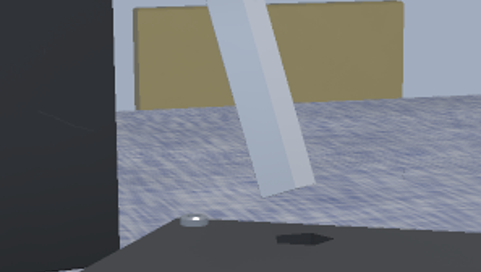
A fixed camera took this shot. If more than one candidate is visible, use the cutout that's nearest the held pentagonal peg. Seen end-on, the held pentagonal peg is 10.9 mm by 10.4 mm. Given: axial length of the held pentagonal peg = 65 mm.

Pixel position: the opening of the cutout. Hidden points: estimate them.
(302, 239)
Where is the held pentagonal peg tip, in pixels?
(285, 191)
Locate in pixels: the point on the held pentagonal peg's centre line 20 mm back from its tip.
(256, 87)
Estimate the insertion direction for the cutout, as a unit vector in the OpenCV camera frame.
[0.01, 0.97, 0.23]
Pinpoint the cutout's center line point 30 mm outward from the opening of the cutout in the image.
(302, 78)
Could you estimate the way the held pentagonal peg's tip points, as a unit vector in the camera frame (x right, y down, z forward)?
[0.27, 0.96, 0.03]
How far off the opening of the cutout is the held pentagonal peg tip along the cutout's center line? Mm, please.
9 mm
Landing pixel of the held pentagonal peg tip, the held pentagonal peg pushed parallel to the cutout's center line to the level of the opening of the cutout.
(285, 241)
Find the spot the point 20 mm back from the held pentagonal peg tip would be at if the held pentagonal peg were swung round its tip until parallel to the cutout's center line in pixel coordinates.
(285, 83)
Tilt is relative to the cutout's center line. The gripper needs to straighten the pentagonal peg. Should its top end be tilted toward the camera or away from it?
toward
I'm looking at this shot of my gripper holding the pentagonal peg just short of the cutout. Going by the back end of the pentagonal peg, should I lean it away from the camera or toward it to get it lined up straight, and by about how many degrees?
Toward the camera, 11°
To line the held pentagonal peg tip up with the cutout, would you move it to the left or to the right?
Right
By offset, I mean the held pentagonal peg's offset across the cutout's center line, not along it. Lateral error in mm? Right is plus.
-3 mm
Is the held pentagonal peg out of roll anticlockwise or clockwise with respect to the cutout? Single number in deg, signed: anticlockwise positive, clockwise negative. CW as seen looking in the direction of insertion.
1
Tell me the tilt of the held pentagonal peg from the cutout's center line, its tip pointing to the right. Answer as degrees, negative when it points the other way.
16
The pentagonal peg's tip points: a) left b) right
b
